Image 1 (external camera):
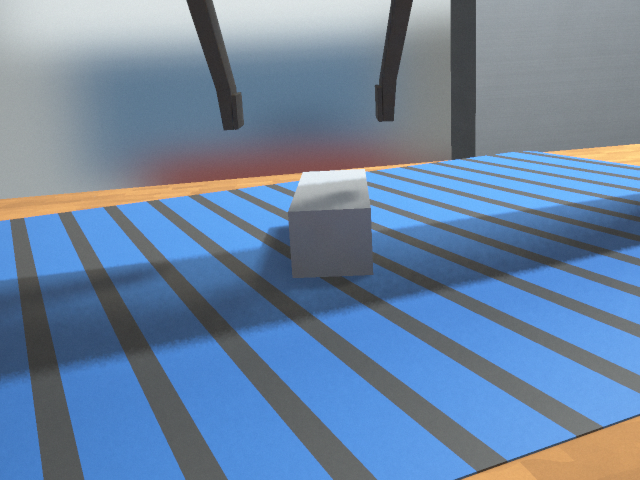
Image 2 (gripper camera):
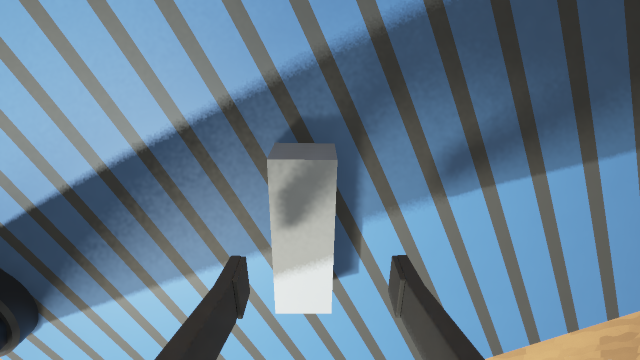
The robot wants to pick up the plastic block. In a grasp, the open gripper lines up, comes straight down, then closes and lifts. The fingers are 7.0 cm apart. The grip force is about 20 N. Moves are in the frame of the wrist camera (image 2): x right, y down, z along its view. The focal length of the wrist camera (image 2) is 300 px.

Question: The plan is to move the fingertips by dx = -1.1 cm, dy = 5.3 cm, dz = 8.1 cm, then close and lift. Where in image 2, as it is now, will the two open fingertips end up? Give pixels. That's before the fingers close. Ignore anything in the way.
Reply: (259, 310) and (351, 310)

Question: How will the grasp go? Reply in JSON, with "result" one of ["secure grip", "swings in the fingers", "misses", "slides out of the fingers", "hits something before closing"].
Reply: {"result": "misses"}
